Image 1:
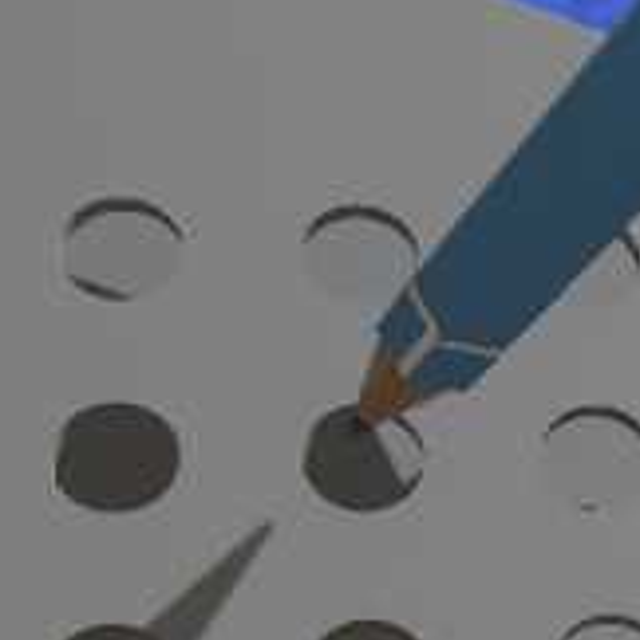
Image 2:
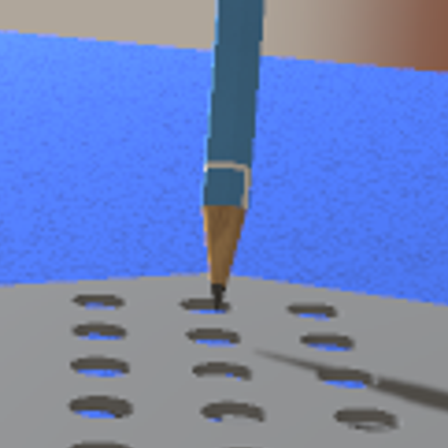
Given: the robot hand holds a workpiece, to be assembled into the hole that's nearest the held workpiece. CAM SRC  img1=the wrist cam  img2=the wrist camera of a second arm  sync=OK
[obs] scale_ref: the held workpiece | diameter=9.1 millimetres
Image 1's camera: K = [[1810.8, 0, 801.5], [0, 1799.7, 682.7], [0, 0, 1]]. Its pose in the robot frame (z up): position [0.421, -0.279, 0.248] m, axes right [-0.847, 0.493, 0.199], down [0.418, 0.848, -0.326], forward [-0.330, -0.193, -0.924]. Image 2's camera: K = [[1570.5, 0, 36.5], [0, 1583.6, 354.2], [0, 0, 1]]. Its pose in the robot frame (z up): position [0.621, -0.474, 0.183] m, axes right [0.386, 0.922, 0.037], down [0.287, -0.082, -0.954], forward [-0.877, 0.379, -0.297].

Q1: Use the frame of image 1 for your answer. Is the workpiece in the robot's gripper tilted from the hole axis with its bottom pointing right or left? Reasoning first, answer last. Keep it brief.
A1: Bottom at (353,430)
30 mm back along its center line: (503,261)
If it were straight, that would be at (339,226)
The difference has a component of 162.5 px right
At about 15.11 px/mm, that's 162.5 / 15.11 = 10.8 mm
Its back end leans asin(10.8 / 30) = 21° that way, so its bottom points left
=> left
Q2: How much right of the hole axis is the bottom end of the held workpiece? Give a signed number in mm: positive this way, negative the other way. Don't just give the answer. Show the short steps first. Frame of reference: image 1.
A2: Bottom at (353,430), hole at (364,457)
Gap along the axis ≈ 4.8 mm
Pushed straight in, it lands at (355,456)
Its miss has a component of 8.8 px left
Scale that way ≈ 12.21 px/mm
Offset = 8.8 / 12.21 = 0.7 mm
=> -0.7
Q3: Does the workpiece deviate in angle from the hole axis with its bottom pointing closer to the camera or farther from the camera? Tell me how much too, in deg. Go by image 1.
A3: 3° farther
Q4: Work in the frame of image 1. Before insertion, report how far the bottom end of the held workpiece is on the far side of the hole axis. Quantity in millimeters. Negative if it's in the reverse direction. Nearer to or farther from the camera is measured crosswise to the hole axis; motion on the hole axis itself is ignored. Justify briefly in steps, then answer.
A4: Image 1: bottom at (353,430), hole at (364,457)
Image 2: bottom at (216,310), hole at (214,336)
Let g be the gap along the axis, d the offset away from image 1's camera, and s the offset to the right in image 1
s ≈ -0.7 mm
In image 1 it looks 2.2 mm out along the axis: 0.44 g + 0.9 d = 2.2
In image 2 it looks 4.4 mm out along the axis: 0.96 g - 0.04 d + 0.28 s = 4.4
Solving: g = 4.8 mm, d = 0.1 mm
=> +0.1
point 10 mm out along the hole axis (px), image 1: (360,401)
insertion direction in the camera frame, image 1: [-0.20, 0.33, 0.92]
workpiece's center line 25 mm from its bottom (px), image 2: (228,165)
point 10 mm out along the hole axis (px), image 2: (219,280)
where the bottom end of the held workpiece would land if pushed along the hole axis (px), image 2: (214,337)
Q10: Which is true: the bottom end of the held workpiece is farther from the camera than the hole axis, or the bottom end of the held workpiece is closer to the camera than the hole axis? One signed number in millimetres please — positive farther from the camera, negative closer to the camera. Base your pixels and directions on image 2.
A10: -0.7
